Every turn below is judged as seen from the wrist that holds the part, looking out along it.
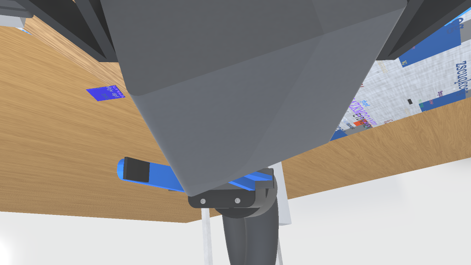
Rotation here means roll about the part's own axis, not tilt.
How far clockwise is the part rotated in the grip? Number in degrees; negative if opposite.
-22
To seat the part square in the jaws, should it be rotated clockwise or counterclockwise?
Clockwise
